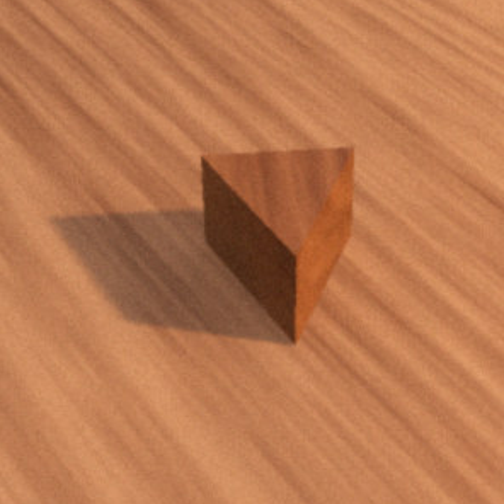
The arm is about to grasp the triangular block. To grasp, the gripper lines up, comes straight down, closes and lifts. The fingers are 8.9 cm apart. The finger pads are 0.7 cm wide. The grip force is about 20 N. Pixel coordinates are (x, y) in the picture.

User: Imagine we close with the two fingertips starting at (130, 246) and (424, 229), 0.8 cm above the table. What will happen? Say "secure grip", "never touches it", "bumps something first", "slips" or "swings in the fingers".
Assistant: secure grip
